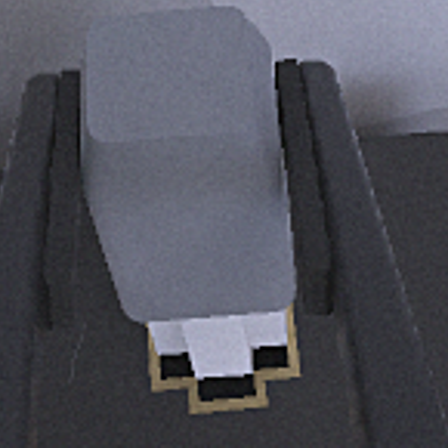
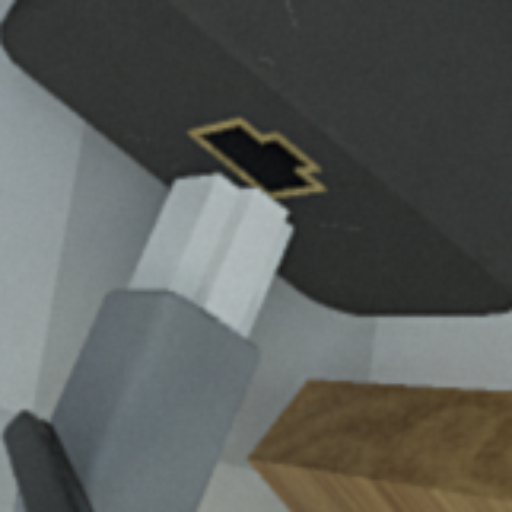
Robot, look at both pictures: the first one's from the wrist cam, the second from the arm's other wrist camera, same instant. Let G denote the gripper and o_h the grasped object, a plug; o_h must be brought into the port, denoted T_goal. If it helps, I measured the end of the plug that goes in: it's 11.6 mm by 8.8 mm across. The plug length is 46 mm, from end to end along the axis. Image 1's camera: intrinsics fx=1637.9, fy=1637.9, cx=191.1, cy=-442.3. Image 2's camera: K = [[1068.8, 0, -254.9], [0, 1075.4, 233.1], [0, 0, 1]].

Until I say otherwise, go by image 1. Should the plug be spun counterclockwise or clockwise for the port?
Counterclockwise
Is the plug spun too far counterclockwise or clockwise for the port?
Clockwise
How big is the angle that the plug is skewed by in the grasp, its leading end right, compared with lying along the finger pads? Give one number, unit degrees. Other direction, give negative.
4
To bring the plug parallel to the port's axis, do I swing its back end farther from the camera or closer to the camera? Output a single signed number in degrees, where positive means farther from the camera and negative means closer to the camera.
0
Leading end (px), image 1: x=220, y=312
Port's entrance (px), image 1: x=221, y=334
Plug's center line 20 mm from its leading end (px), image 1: x=201, y=222
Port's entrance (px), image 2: x=255, y=159
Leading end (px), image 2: x=234, y=202
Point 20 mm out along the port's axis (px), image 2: x=180, y=307
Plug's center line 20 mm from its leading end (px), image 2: x=166, y=359
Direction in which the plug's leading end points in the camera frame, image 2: [0.46, -0.86, 0.20]
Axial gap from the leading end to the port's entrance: 5.9 mm
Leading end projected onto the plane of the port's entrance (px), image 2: x=255, y=160
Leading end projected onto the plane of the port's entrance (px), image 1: x=220, y=334
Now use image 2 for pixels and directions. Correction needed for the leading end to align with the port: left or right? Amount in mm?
0.1 mm left
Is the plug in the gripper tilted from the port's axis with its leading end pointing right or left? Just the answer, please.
Left
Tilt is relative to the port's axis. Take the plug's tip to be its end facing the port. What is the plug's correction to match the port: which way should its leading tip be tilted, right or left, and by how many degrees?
Right, 3 degrees
